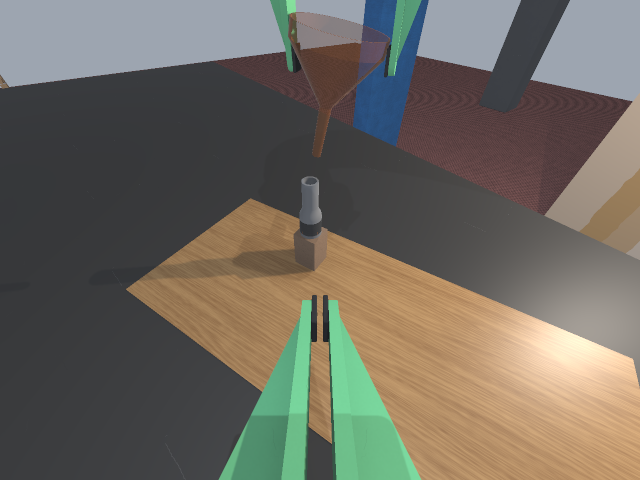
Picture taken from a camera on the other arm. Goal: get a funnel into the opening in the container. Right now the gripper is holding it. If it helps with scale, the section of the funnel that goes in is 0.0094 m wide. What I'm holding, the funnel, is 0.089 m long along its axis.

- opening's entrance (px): [310, 181]
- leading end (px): [316, 154]
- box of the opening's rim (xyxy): [303, 177, 316, 184]
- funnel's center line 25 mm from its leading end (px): [321, 126]
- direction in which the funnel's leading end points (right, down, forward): [-0.18, 0.67, 0.72]
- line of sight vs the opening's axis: 58°
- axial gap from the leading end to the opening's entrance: 26.9 mm
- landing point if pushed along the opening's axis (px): [316, 181]

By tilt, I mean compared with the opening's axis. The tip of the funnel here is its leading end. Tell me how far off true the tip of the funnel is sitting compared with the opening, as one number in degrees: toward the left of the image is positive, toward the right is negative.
10°

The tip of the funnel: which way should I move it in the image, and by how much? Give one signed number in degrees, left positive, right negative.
-10°

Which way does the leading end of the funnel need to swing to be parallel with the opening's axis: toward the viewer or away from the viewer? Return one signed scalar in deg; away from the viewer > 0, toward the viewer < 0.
-3

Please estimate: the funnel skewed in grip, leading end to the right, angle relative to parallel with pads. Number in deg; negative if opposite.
-12
